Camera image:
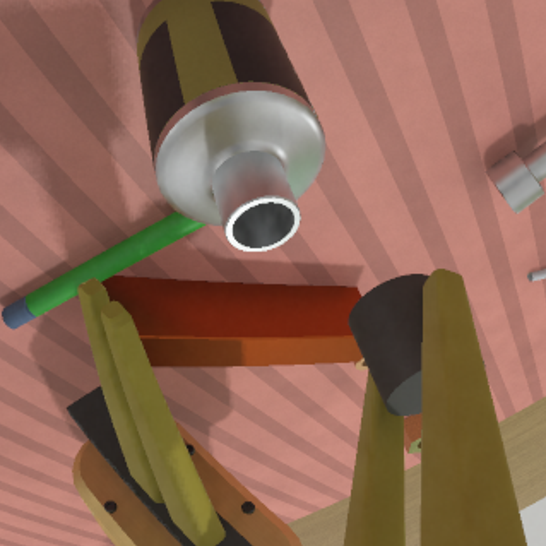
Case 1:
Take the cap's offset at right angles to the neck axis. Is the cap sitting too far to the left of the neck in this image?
No

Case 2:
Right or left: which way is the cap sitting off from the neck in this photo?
right

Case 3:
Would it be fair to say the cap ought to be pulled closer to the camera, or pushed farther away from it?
pulled

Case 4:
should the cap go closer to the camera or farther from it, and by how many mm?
closer to the camera, 15 mm
